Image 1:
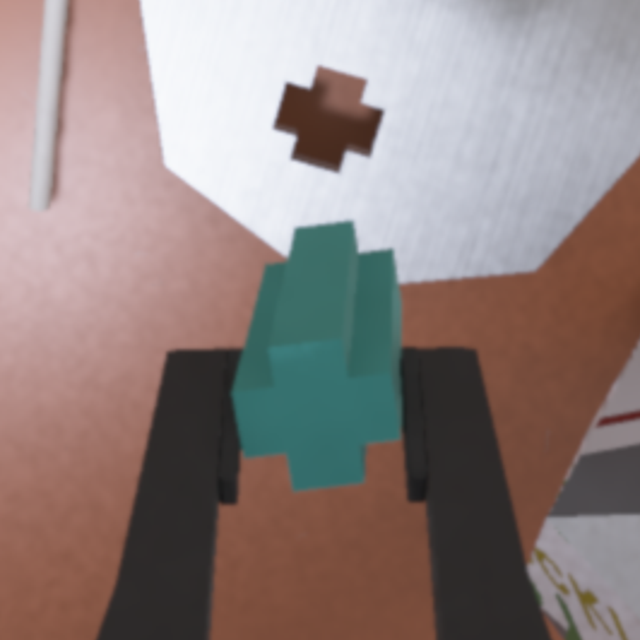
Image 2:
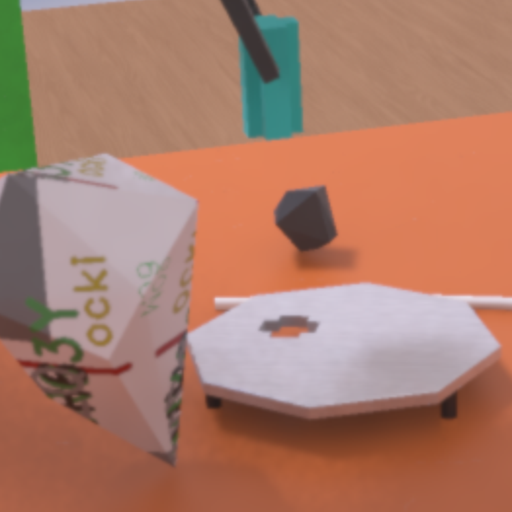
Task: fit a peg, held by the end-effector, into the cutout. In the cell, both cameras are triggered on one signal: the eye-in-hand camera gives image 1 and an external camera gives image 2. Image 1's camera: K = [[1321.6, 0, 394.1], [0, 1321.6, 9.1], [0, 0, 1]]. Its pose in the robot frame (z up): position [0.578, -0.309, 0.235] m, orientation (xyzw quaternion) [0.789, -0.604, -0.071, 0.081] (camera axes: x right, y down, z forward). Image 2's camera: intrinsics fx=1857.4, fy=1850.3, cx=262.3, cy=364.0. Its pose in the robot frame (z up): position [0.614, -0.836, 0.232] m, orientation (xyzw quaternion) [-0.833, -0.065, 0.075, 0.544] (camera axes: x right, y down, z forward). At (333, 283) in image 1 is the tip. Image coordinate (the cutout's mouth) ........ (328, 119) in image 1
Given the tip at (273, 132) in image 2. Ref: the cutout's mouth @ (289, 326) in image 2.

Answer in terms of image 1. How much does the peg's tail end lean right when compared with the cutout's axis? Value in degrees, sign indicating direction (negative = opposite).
0
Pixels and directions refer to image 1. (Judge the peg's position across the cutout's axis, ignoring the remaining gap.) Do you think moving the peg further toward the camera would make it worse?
No
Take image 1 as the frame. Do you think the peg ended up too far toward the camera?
No
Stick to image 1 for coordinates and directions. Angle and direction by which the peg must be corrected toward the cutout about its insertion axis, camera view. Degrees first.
24° clockwise
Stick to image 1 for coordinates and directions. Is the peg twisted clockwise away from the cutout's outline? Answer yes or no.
No
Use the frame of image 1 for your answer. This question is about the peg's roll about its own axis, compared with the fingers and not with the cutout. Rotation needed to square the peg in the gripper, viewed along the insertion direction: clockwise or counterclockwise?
Clockwise
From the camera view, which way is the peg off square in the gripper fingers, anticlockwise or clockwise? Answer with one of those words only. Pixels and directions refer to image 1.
anticlockwise
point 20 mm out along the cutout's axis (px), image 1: (320, 156)
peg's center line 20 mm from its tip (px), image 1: (324, 357)
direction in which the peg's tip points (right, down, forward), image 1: [0.01, -0.21, 0.98]
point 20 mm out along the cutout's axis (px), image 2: (286, 266)
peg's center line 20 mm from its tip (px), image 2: (270, 65)
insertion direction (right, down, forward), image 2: [0.05, 0.92, 0.40]
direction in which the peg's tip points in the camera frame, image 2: [0.05, 0.91, 0.40]
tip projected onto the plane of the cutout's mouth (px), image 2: (284, 332)
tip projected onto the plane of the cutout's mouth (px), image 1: (355, 130)
